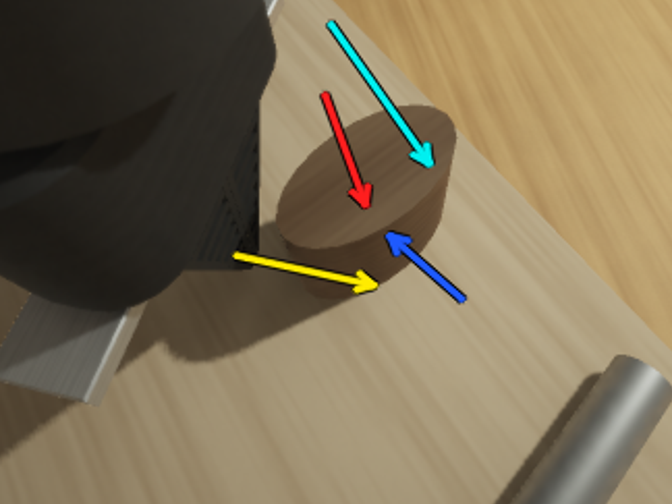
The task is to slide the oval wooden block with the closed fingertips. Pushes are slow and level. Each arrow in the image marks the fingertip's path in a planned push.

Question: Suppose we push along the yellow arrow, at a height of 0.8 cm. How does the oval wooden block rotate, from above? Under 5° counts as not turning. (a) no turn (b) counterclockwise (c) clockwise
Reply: b
